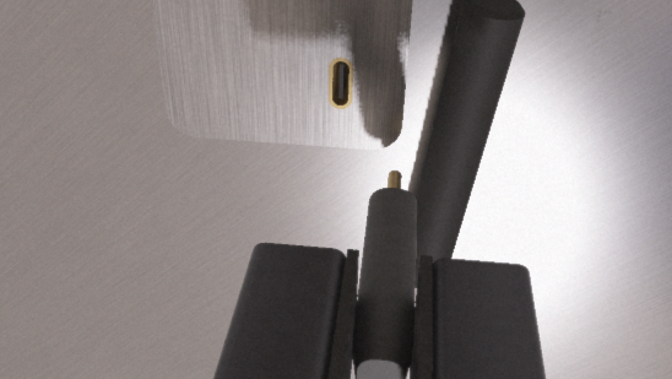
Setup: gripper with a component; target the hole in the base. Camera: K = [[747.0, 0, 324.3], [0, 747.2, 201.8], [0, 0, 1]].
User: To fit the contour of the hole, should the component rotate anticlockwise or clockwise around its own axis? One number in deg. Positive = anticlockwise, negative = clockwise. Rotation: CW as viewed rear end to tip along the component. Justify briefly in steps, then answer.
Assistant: Across its tip, its midline runs from (387, 187) to (400, 188)
Matched to the hole, that would run from (387, 187) to (400, 188)
So it's rolled about 0°
So: 0
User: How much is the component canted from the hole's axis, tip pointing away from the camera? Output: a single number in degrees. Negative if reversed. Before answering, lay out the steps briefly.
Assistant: If it were straight, the component would be seen about 35° from end-on
It's seen about 35° from end-on
Its rear end leans 35 - 35 = 0°
So: 0
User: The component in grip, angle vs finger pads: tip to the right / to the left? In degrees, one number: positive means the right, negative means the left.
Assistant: 0
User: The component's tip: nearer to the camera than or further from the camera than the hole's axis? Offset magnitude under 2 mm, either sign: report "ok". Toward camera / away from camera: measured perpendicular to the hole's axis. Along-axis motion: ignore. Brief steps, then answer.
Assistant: Tip at (394, 188), hole at (340, 83)
Gap along the axis ≈ 6.9 mm
Pushed straight in, it lands at (395, 167)
Its miss has a component of 74.9 px further from the camera
Scale that way ≈ 4.76 px/mm
Offset = 74.9 / 4.76 = 15.7 mm
So: further
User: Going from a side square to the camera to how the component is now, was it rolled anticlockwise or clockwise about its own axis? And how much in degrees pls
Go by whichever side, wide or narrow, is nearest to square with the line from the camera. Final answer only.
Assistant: 0°
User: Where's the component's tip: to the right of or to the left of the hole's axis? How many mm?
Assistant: right, 12.0 mm
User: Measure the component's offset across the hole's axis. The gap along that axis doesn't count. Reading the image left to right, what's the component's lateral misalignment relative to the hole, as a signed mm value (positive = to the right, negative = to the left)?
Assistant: +12.0 mm
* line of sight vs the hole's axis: 28°
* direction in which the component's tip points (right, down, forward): [0.12, -0.59, 0.80]
